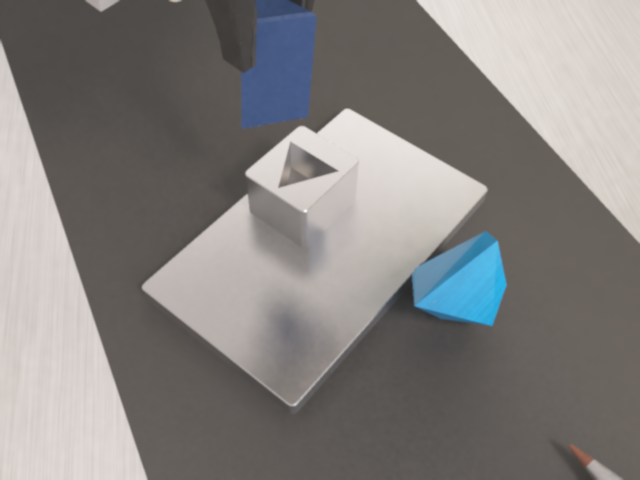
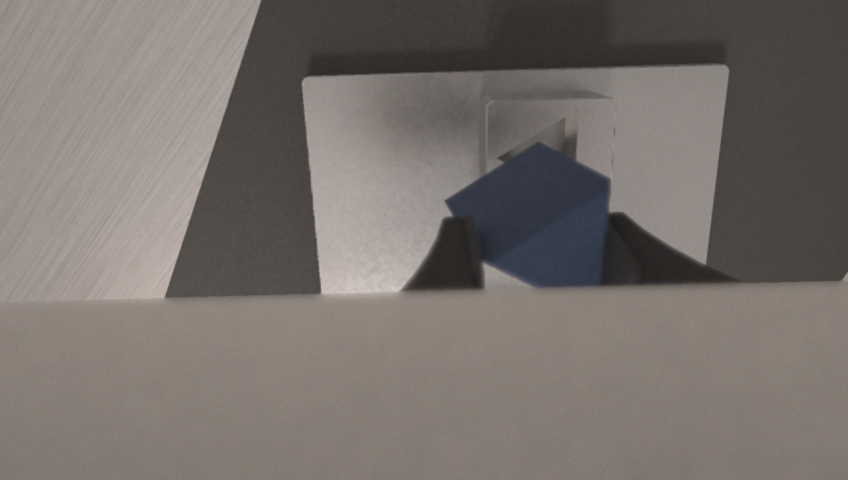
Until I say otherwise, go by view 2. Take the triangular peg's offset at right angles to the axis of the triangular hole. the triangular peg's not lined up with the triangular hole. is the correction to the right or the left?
to the right
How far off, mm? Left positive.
18.7 mm
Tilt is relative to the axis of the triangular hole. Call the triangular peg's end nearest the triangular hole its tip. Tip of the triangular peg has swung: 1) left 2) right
1
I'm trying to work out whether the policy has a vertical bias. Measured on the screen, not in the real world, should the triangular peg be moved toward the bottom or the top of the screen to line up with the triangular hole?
Top
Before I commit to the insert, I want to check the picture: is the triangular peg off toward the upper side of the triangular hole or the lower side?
It's off toward the lower side in the picture.
